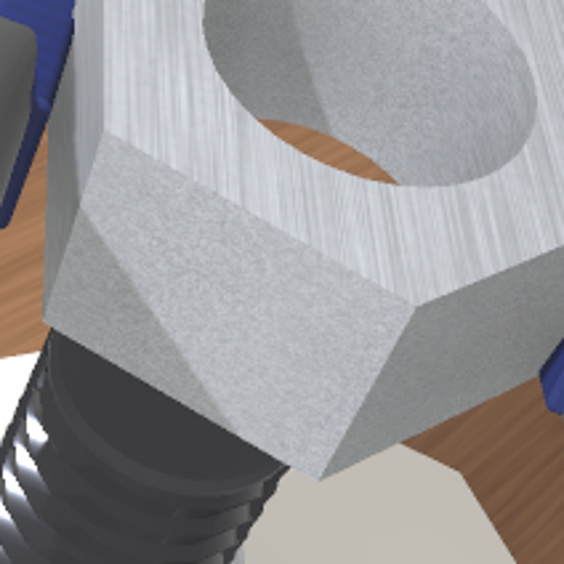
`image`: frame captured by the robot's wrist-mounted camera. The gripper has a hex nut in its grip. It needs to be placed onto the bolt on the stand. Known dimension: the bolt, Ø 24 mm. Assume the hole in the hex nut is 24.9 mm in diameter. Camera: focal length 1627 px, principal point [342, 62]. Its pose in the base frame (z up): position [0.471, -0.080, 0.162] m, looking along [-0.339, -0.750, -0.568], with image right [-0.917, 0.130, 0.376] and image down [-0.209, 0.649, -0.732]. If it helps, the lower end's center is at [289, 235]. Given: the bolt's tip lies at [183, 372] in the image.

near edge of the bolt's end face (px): [135, 461]
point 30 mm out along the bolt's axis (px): [311, 121]
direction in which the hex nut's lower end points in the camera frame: [-0.31, 0.70, 0.64]
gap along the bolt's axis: 19 mm
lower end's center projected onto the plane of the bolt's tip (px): [209, 385]
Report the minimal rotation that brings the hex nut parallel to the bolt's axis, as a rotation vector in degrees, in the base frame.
[4, -5, 0]
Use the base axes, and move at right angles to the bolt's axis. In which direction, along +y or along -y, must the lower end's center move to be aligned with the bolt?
-y
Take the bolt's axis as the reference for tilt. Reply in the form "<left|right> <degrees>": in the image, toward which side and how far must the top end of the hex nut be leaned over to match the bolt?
right 2.4
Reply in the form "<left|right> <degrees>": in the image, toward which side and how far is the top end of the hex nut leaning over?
left 2.4
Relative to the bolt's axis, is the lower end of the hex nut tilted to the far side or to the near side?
far side
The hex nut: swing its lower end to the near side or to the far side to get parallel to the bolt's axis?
near side
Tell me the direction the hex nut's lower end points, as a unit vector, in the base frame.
[-0.08, -0.07, -0.99]
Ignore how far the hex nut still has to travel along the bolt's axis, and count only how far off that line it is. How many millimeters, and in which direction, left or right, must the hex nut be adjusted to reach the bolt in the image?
3 mm, left
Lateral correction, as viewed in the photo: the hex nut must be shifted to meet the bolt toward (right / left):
Left
